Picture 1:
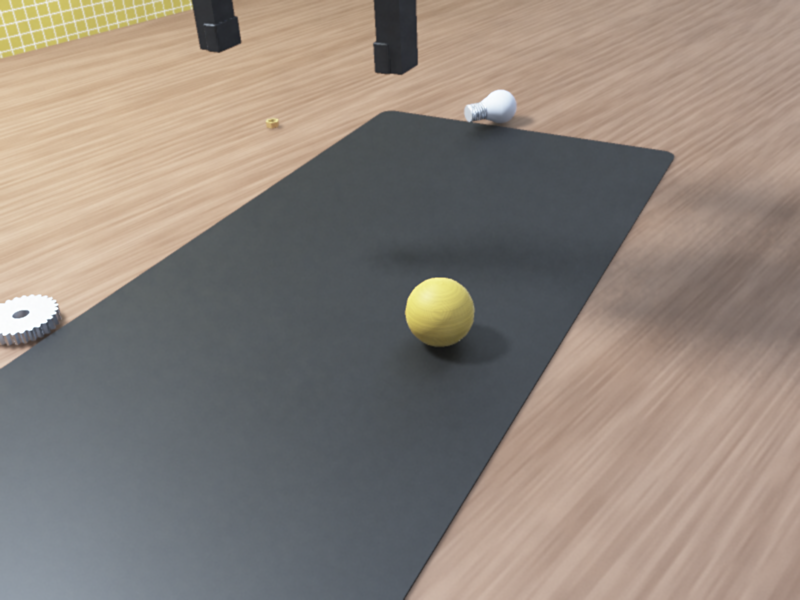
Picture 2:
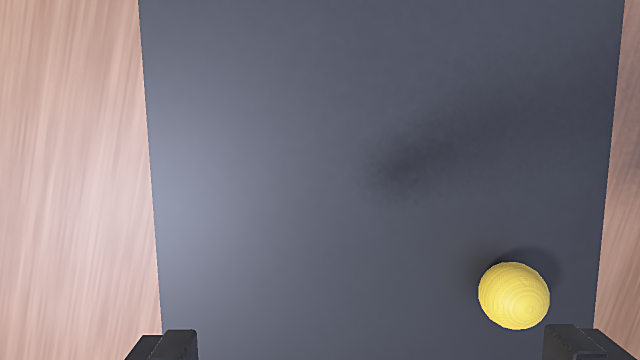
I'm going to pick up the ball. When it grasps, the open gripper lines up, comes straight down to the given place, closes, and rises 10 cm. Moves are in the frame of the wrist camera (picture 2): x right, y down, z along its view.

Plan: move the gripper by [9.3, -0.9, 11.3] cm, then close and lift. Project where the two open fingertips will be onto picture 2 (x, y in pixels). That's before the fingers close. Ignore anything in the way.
[434, 255] and [610, 253]

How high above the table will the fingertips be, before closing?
1.6 cm

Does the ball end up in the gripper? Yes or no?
No

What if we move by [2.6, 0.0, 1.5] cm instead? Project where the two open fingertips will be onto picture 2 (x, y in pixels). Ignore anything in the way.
[298, 341] and [602, 337]

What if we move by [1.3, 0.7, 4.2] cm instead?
[266, 335] and [519, 331]

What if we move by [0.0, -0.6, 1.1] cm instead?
[210, 325] and [523, 321]
